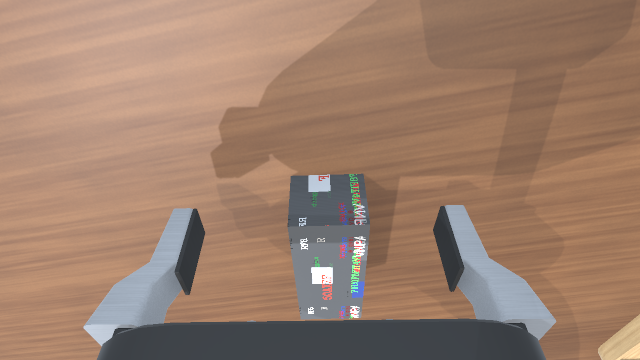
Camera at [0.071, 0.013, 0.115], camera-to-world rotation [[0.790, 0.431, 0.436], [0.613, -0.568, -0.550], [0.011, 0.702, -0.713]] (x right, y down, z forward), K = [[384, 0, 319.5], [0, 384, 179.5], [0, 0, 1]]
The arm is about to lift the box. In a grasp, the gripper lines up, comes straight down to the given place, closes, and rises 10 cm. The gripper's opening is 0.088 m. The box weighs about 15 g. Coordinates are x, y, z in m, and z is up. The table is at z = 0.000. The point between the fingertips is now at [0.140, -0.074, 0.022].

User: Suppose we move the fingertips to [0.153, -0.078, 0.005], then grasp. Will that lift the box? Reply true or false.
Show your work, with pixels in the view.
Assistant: Open fingertips: [235, 205] and [441, 203]
Their height above the table: 0.005 m
Way in: clear.
The fingers overlap it by 0.021 m from their tips.
Width at the pads: 0.030 m
Once gripped, the pads press on it head-on.
Weight: about 15 g
Center of mass: [329, 253], 0.025 m horizontally from the middle of where it's gripped
The pads can hold that.
Answer: true

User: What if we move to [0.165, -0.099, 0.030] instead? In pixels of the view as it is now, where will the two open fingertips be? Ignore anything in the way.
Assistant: [226, 285] and [433, 283]

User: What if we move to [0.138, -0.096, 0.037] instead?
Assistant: [163, 277] and [397, 274]

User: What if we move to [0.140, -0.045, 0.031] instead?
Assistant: [236, 195] and [514, 192]
